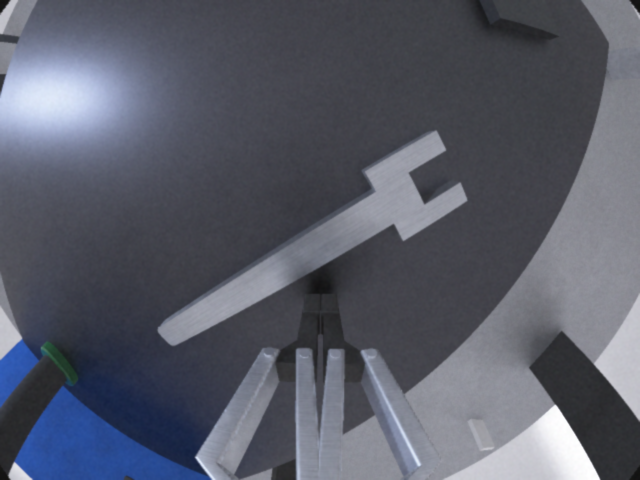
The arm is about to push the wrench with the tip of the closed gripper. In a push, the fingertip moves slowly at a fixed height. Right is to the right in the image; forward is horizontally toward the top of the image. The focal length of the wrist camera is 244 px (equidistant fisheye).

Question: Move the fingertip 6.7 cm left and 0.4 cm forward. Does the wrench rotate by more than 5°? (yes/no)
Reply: yes

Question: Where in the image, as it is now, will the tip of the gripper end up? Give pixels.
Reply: [212, 294]

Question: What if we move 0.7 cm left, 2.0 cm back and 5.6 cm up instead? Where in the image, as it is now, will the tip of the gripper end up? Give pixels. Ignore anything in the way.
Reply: [305, 406]
